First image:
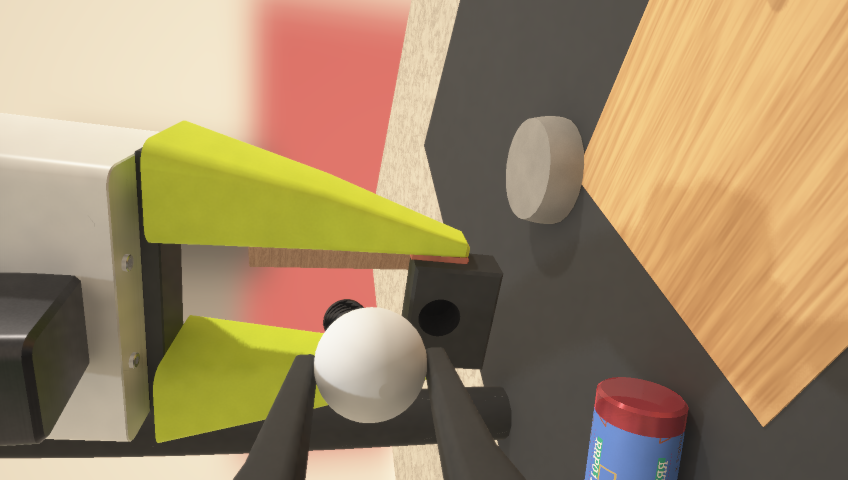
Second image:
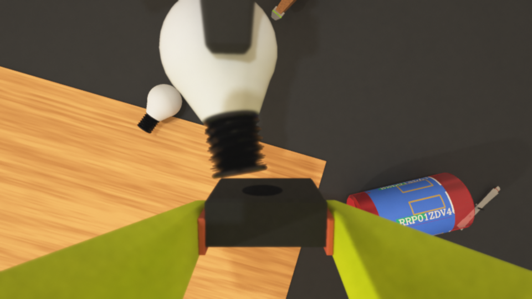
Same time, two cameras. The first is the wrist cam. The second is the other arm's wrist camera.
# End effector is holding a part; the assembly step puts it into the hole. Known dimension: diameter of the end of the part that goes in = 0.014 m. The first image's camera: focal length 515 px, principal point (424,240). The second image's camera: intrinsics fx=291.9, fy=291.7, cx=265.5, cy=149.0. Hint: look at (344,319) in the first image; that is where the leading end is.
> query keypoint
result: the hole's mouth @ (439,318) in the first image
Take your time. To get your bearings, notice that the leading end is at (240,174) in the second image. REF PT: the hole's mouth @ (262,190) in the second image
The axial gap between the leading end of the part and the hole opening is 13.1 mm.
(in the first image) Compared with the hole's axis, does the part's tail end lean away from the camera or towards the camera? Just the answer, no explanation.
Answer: towards
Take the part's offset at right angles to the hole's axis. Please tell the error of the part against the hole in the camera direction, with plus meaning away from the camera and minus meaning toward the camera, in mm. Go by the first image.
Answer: -12.0 mm
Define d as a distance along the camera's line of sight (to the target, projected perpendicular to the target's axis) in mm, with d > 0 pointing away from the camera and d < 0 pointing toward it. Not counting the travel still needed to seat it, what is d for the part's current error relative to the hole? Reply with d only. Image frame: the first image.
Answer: -12.0
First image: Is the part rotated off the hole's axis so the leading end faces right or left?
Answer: left
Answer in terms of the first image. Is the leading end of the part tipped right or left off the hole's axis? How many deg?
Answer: 15 degrees left
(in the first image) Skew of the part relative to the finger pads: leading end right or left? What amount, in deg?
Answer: 14 degrees left
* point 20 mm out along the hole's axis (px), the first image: (448,351)
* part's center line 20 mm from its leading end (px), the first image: (360,345)
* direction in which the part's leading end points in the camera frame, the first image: [-0.36, -0.23, 0.91]
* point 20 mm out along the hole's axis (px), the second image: (262,134)
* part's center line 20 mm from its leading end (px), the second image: (227,94)
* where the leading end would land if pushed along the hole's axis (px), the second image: (240,226)
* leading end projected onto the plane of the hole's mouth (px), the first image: (345,298)
